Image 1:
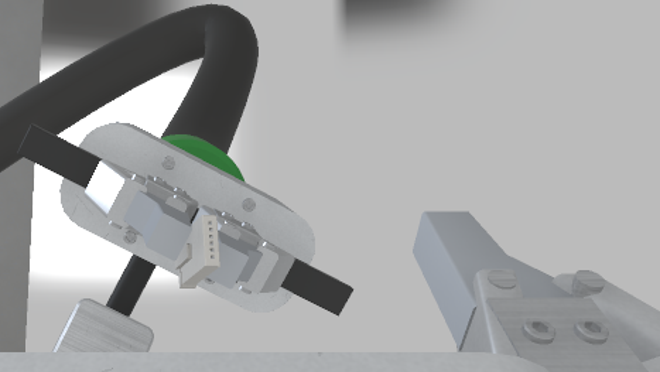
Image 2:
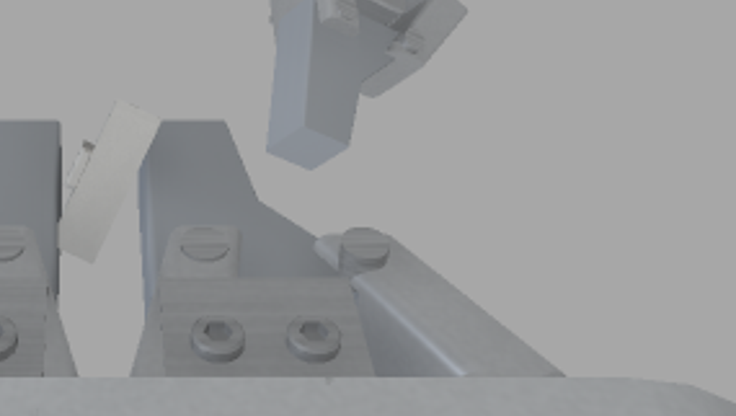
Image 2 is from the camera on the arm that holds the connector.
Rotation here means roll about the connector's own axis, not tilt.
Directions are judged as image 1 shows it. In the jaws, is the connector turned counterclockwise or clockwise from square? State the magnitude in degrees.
Counterclockwise, 25 degrees

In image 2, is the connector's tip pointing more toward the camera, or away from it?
Away
